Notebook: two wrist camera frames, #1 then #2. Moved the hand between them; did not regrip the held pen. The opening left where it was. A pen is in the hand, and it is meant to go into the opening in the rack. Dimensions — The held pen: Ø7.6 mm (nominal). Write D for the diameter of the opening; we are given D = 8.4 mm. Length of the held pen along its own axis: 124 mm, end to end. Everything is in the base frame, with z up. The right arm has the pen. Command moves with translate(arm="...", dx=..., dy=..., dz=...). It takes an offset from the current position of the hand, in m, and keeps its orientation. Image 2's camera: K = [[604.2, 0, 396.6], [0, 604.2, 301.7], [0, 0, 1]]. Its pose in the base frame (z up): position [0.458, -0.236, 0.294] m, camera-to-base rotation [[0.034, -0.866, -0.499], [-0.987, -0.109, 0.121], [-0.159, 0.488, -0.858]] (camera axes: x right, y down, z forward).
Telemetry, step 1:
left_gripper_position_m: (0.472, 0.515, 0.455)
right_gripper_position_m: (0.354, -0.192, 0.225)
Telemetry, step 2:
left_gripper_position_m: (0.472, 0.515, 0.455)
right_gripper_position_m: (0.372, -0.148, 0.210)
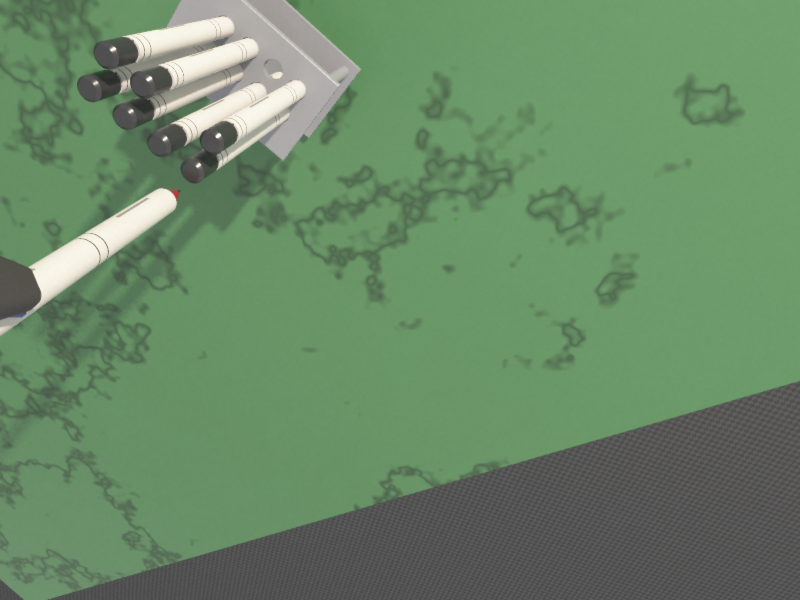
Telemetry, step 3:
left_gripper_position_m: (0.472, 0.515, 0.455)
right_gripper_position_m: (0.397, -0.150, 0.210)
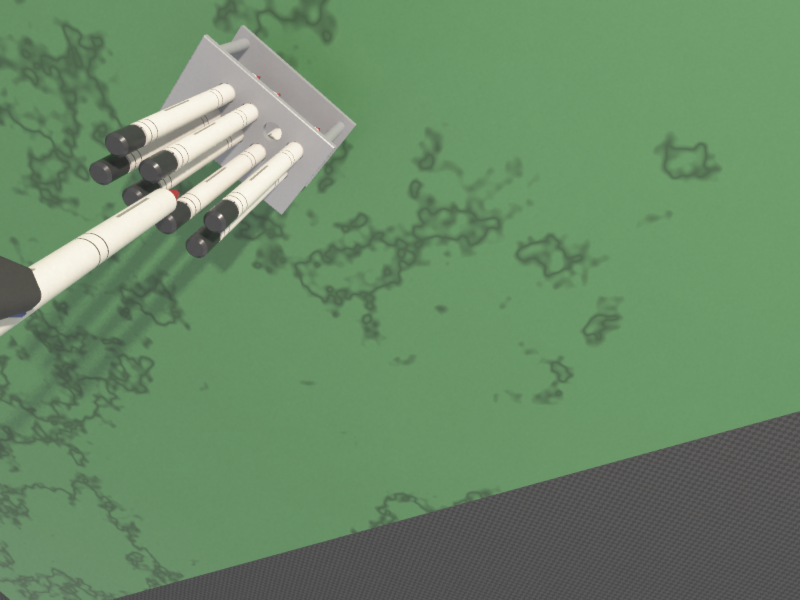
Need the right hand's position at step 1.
(0.354, -0.192, 0.225)
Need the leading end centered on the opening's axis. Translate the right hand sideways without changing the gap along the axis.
translate(arm="right", dx=-0.001, dy=-0.002, dz=0.000)
